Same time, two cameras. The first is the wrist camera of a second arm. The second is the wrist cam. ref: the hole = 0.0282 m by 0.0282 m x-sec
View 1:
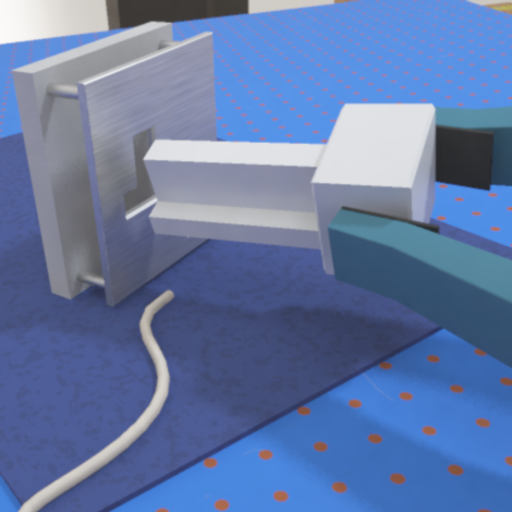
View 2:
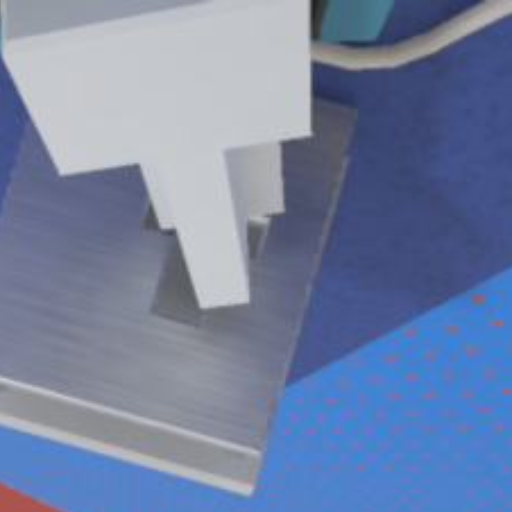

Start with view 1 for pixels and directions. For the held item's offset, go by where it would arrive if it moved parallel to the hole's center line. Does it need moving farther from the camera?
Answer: Yes.
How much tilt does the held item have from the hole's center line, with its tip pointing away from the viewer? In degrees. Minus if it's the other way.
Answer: -8
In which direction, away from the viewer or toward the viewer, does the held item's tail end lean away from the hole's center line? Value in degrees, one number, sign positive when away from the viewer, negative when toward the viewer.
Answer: 8
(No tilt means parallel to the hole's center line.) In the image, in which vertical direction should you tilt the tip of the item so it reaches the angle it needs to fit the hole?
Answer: Up
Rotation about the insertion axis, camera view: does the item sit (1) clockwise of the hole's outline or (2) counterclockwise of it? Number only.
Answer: 2
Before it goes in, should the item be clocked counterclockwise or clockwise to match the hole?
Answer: clockwise
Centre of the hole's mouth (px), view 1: (147, 169)
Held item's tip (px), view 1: (159, 179)
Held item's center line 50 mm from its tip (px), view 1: (291, 187)
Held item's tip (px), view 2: (222, 244)
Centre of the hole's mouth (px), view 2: (193, 261)
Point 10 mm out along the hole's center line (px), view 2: (195, 239)
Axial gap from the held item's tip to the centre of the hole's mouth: 11 mm
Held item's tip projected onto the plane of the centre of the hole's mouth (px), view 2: (218, 268)
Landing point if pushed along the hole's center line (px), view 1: (136, 175)
